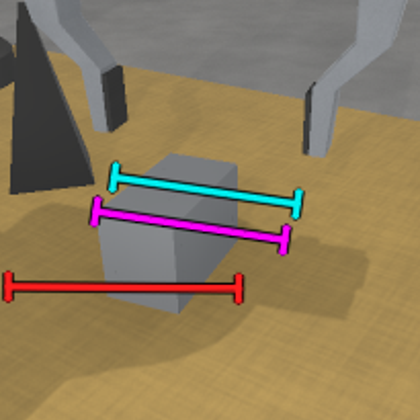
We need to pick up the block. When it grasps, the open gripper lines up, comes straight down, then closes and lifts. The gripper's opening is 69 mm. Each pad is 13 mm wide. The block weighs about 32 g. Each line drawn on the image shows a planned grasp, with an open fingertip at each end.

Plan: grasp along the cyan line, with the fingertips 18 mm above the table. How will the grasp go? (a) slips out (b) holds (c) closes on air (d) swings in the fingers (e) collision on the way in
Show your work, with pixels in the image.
Open fingertips: (114, 177) and (297, 204)
Way in: clear.
The fingers overlap it by 12 mm from their tips.
Width at the pads: 24 mm
Once gripped, the pads press on it head-on.
Weight: about 32 g
Center of mass: (174, 227), 22 mm horizontally from the middle of where it's gripped
The pads can hold that.
Answer: b
